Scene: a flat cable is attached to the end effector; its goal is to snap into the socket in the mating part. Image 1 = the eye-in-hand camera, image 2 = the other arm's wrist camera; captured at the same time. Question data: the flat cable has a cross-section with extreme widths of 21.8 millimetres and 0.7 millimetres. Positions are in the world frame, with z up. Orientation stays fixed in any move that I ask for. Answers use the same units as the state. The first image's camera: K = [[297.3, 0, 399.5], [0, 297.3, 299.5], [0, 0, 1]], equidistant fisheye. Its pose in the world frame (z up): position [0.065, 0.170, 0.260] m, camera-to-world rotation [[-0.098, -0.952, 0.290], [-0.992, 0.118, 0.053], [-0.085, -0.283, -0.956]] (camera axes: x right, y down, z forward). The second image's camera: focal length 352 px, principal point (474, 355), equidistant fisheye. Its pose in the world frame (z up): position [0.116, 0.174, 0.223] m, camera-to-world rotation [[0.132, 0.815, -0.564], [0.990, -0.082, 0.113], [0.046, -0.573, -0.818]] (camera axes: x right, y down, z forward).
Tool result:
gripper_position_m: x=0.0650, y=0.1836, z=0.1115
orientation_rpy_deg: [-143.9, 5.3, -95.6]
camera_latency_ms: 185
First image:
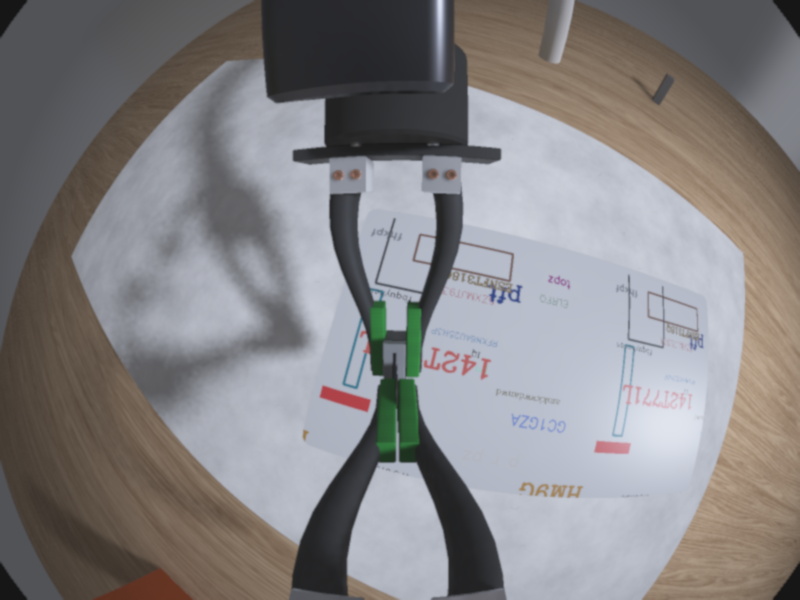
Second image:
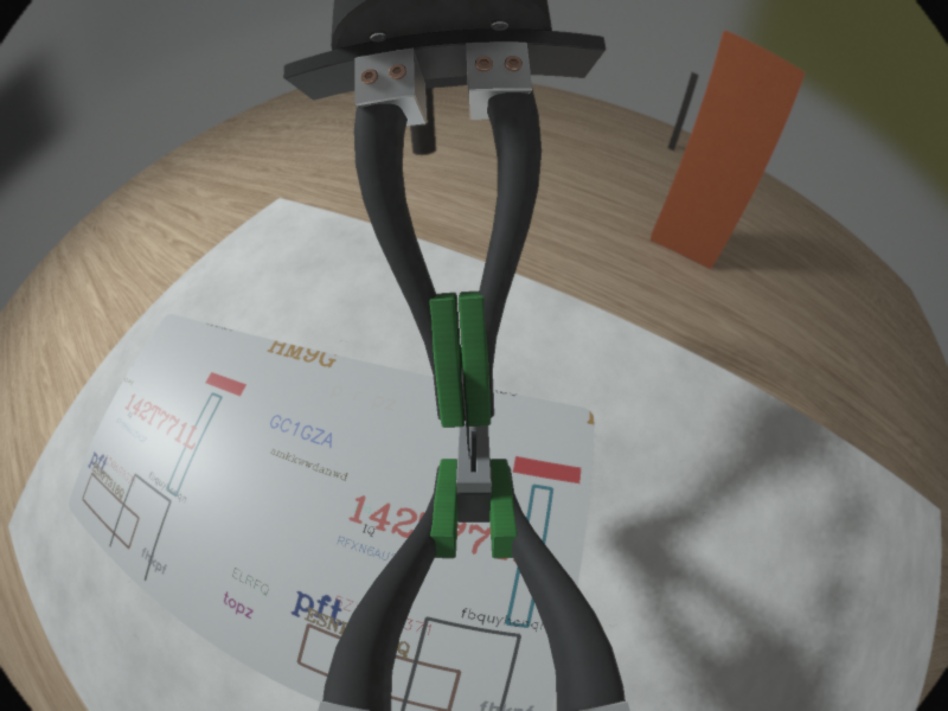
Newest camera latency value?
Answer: 185 ms

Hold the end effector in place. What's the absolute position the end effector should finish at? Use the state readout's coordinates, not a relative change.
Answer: x=0.0650, y=0.1836, z=0.1115
